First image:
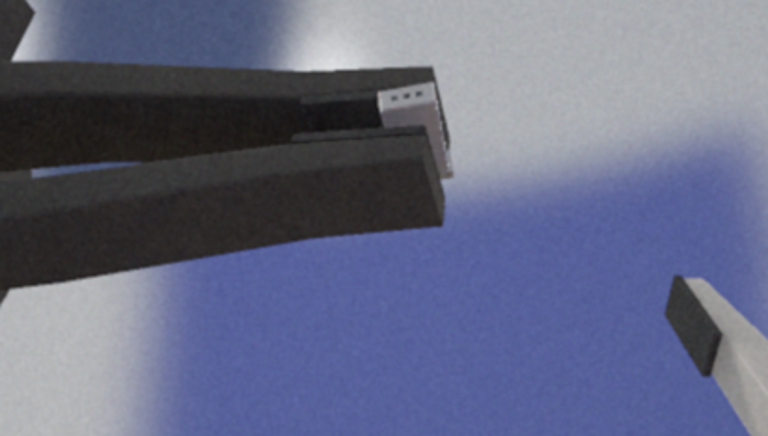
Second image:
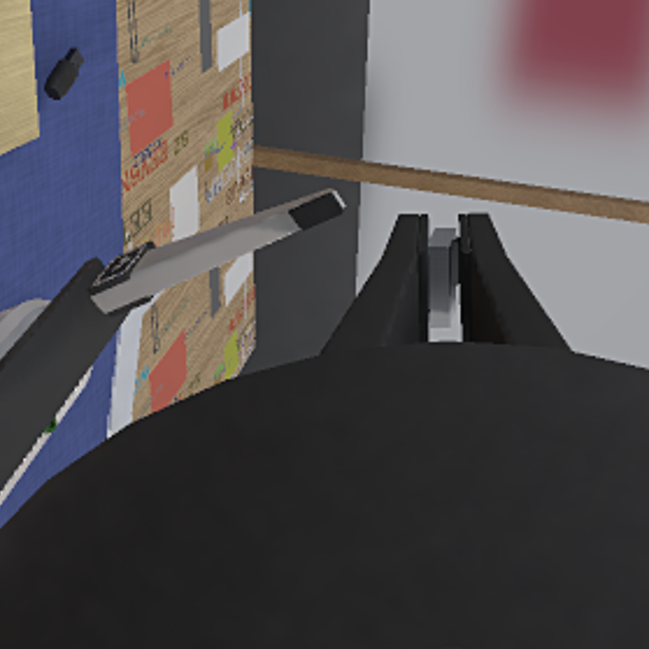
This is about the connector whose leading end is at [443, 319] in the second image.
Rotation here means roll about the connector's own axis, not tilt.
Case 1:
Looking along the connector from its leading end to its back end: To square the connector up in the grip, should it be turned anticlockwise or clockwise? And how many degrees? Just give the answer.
clockwise, 10°
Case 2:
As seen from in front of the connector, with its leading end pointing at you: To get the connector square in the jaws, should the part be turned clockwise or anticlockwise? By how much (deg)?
clockwise, 10°
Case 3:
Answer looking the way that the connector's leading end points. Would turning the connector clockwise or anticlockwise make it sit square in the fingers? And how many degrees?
anticlockwise, 10°
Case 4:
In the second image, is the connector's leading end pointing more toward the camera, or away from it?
away
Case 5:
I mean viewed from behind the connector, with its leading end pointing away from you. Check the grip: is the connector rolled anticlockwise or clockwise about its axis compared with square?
clockwise
